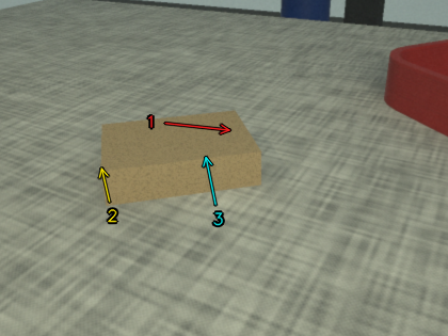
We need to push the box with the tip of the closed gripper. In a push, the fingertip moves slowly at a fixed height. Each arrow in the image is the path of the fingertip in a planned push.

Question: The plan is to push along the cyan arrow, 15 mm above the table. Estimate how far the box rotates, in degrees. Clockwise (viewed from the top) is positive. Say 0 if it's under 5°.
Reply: -22
